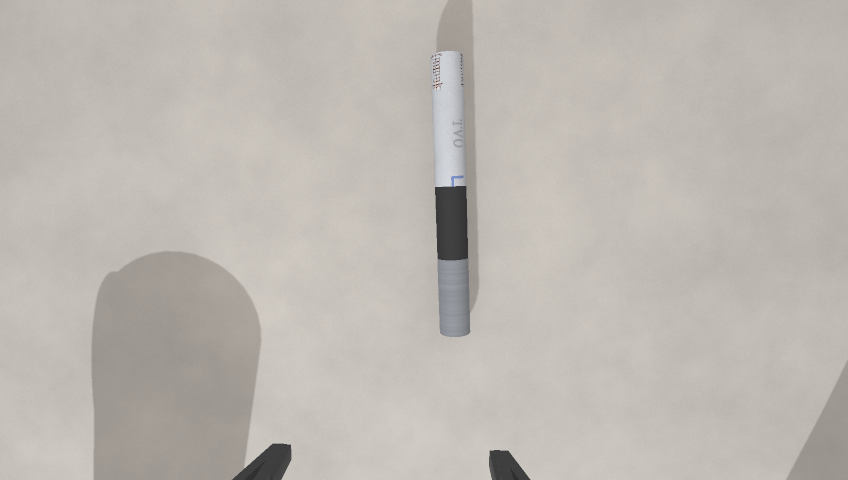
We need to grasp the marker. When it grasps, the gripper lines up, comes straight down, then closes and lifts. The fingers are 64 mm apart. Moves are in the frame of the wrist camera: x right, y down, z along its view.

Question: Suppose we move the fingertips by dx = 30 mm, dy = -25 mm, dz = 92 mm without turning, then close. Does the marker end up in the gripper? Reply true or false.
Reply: true

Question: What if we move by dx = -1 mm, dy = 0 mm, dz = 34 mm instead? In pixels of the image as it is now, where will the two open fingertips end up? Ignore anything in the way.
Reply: [315, 409] and [472, 414]

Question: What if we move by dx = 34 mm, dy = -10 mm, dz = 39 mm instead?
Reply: [401, 381] and [555, 385]

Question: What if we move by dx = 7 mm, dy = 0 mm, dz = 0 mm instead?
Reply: [314, 451] and [512, 457]

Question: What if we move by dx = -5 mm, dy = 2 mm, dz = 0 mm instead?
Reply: [275, 457] and [472, 463]

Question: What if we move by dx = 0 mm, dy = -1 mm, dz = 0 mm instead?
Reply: [291, 447] and [489, 453]
